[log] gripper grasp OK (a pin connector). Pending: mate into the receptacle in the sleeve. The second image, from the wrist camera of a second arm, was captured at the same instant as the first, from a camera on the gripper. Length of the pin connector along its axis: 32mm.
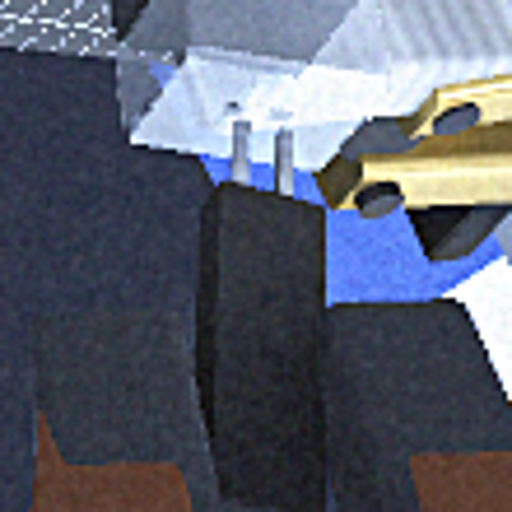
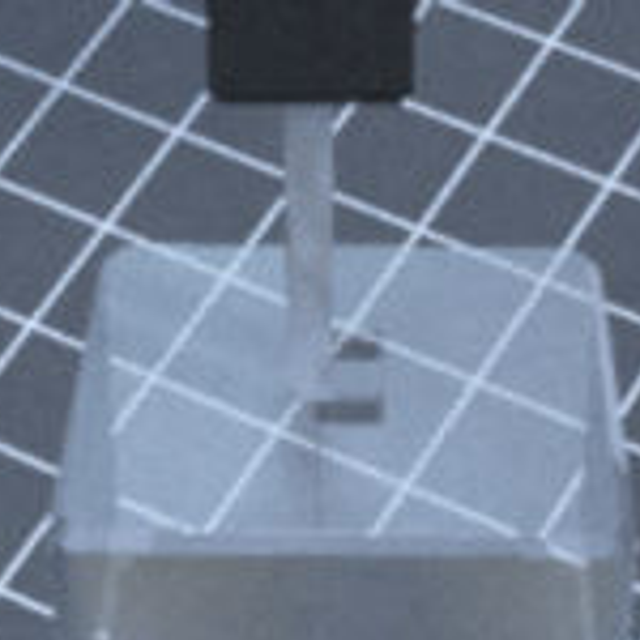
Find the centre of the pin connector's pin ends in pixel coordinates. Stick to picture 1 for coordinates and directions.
x=263, y=127
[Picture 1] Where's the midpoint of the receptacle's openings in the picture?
x=256, y=114
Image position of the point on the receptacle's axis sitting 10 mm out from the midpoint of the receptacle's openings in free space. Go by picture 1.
x=273, y=230
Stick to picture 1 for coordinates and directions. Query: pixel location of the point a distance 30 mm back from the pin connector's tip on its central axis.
x=256, y=498
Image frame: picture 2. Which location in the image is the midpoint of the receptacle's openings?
x=346, y=375
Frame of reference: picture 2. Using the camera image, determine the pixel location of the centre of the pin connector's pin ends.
x=308, y=371
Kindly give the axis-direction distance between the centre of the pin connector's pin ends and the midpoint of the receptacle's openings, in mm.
0.5 mm
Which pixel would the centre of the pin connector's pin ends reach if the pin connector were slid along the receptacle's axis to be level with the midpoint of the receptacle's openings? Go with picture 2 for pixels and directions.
x=308, y=390
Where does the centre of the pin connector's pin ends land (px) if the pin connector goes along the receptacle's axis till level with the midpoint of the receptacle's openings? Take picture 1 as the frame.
x=262, y=122
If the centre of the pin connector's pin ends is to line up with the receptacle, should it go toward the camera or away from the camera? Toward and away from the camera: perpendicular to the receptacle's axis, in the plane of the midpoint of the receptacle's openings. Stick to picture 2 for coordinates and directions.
away
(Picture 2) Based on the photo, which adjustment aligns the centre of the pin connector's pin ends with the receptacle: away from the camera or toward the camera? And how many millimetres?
away, 0.9 mm
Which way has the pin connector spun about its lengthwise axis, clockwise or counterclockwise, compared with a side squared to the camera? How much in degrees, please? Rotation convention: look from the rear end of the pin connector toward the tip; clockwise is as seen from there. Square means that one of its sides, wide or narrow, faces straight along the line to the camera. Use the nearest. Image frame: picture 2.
counterclockwise, 1°
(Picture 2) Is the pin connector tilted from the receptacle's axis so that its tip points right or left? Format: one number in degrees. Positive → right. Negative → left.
0
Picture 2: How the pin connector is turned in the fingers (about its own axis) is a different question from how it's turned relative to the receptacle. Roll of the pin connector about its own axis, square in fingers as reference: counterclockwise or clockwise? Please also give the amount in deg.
clockwise, 17°
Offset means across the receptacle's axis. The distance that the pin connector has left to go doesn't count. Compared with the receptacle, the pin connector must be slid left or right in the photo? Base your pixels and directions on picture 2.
Right
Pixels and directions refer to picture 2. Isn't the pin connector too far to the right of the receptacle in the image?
No
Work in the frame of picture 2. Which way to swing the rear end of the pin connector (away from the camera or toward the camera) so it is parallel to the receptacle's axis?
toward
